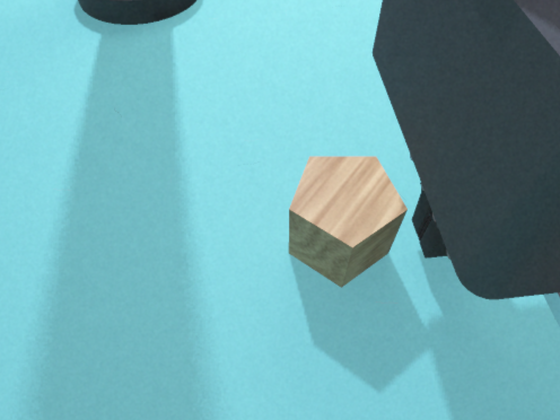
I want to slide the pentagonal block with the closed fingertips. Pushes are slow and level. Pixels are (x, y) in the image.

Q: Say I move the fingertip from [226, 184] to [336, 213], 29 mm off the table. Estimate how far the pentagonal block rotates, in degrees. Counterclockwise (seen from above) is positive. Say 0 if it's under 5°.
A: 24
